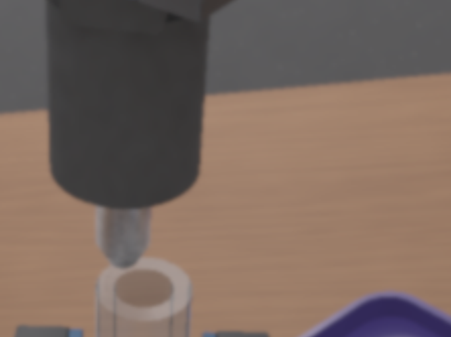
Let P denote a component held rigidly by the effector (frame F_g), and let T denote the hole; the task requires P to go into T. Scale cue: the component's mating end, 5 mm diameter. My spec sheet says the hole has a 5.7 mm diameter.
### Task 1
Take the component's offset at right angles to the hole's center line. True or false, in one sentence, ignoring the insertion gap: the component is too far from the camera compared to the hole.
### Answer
True, it is too far from the camera.
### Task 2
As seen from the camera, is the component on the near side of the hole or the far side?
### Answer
far
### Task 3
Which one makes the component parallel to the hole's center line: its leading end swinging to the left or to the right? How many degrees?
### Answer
0°
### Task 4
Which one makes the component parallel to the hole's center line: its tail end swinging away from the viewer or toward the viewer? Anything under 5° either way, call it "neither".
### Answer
neither
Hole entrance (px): x=143, y=287
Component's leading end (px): x=122, y=259
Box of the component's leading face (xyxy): [108, 250, 137, 268]
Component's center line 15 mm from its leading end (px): x=125, y=127
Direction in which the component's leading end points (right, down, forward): [-0.02, 0.83, 0.55]
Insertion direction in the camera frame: [-0.02, 0.84, 0.55]
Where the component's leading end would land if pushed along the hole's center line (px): x=122, y=272
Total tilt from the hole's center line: 0°
